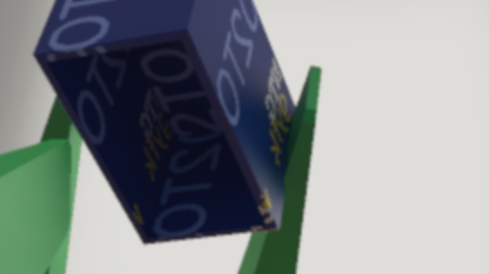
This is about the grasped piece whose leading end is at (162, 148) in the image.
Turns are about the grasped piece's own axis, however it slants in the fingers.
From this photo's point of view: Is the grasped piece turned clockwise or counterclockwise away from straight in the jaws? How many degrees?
Counterclockwise, 30°
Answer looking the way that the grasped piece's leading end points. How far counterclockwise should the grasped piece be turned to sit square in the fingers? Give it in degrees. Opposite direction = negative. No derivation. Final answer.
30
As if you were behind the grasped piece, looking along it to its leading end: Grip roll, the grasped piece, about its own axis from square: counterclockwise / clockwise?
Clockwise
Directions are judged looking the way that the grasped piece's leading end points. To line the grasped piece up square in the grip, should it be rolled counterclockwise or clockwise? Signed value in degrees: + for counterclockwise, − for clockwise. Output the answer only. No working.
30
